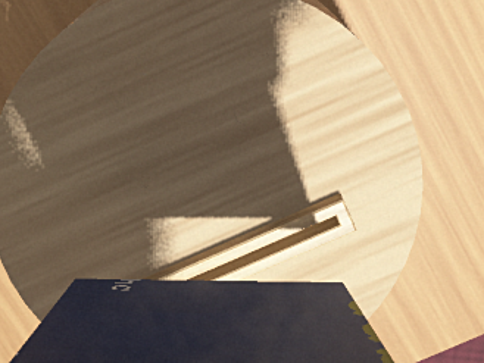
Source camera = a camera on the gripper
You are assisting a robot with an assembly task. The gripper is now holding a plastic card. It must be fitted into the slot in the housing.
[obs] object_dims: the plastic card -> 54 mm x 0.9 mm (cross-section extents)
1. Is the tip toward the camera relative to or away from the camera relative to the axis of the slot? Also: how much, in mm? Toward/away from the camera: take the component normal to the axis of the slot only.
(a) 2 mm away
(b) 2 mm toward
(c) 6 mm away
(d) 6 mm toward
d
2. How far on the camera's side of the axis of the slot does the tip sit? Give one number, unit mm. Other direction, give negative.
6
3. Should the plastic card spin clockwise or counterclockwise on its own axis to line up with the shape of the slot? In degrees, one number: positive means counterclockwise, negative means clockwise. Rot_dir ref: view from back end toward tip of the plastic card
25.7
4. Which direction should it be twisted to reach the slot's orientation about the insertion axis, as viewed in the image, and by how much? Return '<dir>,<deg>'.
counterclockwise,25.7
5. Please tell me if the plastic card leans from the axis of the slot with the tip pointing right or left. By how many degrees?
right, 0.5°
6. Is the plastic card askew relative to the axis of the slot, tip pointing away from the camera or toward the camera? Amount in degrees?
away, 16.8°
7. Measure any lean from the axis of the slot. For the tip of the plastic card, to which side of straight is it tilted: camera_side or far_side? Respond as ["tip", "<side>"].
["tip", "far_side"]
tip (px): (209, 282)
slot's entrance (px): (225, 269)
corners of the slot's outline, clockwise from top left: (110, 313), (336, 216), (340, 225), (115, 322)
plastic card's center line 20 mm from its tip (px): (207, 315)
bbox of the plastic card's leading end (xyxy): [82, 278, 335, 286]
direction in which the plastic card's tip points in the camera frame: [-0.03, 0.12, 0.99]
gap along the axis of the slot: 14 mm
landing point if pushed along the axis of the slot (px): (210, 245)
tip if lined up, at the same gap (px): (226, 308)
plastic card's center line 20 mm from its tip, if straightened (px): (209, 348)
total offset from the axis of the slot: 7 mm
